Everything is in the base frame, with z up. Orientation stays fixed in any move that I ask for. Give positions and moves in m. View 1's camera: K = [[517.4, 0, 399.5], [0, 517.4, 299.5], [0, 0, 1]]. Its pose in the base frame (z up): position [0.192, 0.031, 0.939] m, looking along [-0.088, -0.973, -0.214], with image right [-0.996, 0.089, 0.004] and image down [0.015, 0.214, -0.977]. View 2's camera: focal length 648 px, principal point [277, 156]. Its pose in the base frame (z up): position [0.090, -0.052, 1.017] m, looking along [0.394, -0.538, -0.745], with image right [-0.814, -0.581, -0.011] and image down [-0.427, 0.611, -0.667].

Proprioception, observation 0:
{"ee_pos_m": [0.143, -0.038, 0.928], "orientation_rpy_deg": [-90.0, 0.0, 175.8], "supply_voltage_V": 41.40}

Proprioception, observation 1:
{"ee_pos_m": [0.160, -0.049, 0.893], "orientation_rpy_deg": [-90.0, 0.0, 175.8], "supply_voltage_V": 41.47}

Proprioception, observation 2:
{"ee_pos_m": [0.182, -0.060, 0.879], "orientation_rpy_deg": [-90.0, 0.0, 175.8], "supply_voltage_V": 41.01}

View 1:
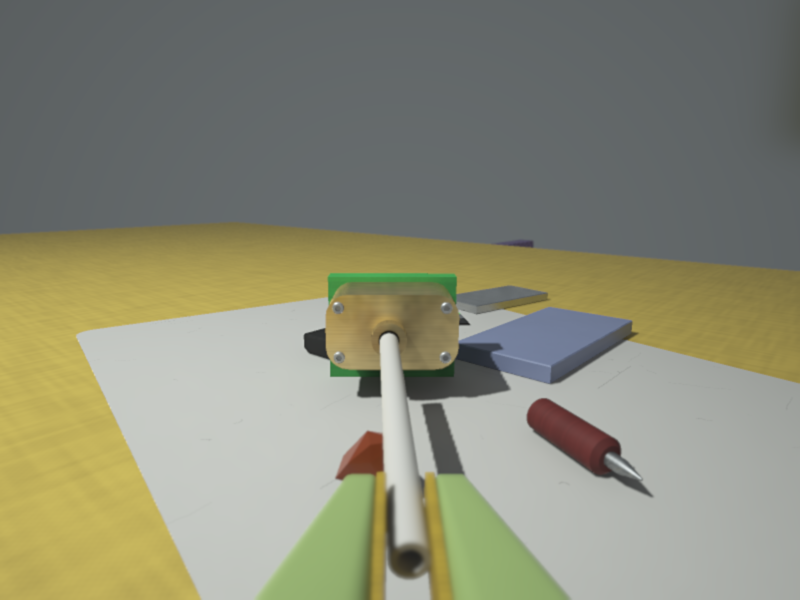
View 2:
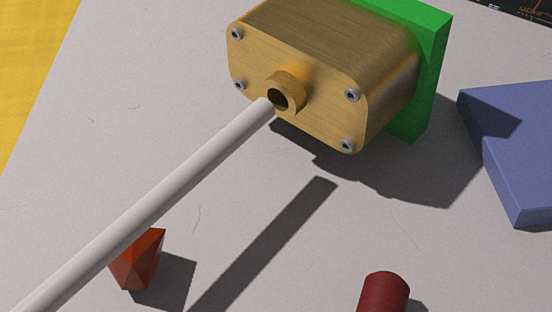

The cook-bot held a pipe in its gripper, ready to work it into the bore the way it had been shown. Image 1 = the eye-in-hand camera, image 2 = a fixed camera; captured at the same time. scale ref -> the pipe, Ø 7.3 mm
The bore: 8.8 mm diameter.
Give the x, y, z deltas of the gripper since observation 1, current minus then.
[0.022, -0.011, -0.014]
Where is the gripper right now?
[0.182, -0.060, 0.879]
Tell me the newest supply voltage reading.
41.01 V
